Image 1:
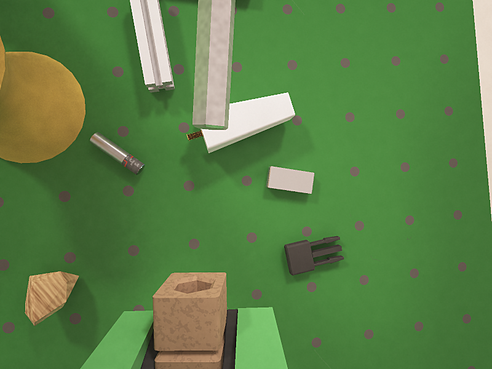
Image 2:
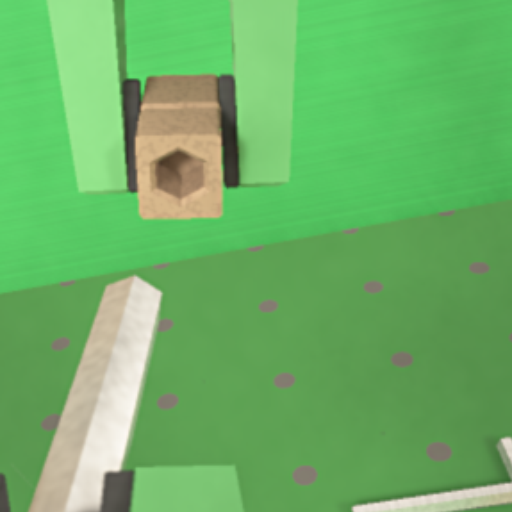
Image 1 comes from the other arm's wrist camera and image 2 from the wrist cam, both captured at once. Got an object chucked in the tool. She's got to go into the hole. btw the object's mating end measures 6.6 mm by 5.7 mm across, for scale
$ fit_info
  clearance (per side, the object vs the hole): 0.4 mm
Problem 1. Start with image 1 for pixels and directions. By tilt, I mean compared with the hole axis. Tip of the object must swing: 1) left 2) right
2
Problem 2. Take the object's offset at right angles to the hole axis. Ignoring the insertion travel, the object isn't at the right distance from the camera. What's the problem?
It's too close to the camera.
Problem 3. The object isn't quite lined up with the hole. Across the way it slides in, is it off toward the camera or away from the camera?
toward
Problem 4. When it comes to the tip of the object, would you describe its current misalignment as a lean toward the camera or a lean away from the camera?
Away
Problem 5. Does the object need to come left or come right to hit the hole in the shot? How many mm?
Left, 4 mm
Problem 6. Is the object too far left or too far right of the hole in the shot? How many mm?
Right, 4 mm
